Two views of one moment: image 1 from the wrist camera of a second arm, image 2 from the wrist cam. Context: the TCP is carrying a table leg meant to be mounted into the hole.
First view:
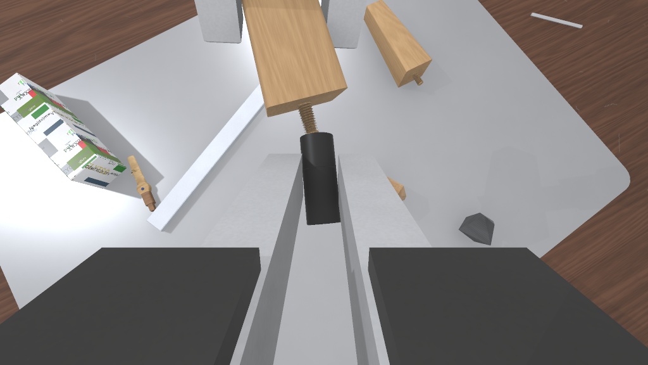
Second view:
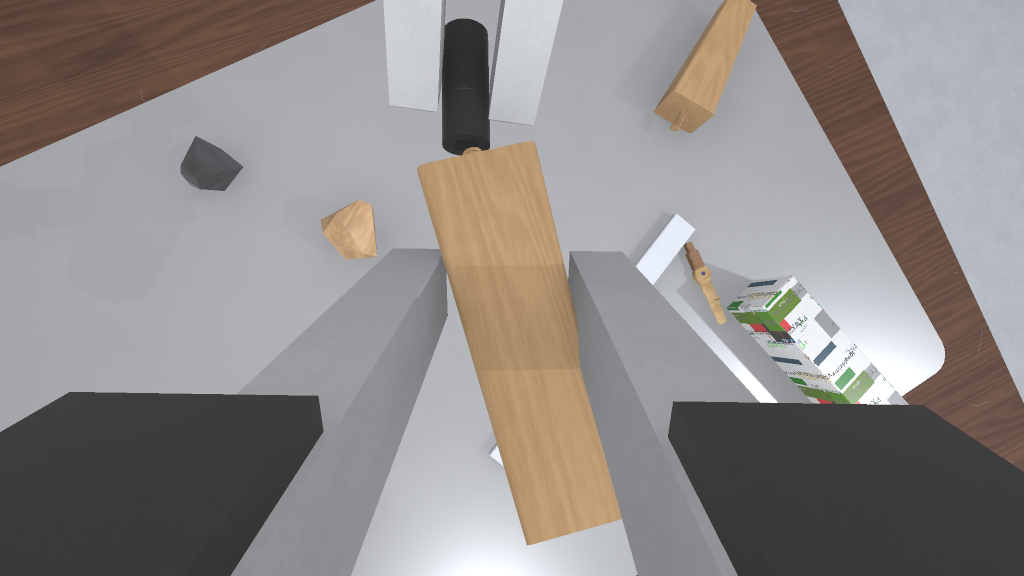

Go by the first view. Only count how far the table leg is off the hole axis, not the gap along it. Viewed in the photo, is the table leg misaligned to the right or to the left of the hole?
Left
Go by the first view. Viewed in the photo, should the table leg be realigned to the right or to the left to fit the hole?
Right
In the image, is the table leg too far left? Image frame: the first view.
Yes
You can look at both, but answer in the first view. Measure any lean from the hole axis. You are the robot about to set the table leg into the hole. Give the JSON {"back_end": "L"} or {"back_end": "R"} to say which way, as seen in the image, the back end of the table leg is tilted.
{"back_end": "L"}
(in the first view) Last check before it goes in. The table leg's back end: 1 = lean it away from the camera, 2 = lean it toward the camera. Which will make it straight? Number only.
1
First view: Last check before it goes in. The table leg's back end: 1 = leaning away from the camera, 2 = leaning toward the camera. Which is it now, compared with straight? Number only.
2
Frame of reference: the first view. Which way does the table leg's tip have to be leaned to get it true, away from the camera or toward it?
Toward
